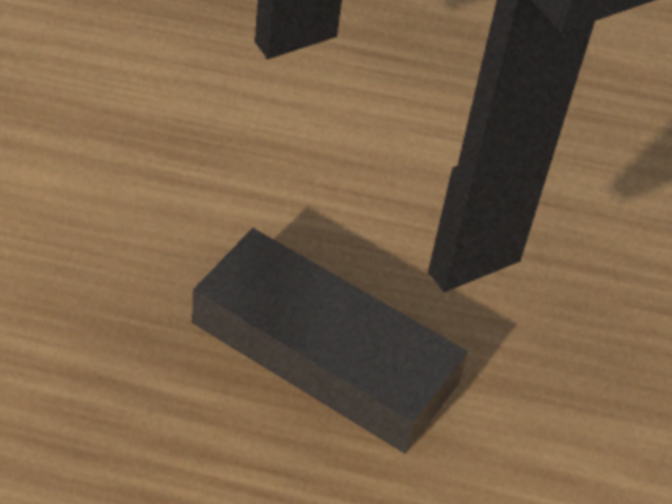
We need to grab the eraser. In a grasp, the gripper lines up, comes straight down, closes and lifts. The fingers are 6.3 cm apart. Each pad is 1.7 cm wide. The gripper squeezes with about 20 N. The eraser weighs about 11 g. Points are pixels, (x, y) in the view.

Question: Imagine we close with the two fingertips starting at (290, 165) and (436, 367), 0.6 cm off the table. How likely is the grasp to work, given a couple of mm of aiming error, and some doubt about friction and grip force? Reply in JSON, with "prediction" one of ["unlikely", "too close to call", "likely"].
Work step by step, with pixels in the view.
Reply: Way in: a finger hits the eraser at (406, 369).
Answer: {"prediction": "unlikely"}
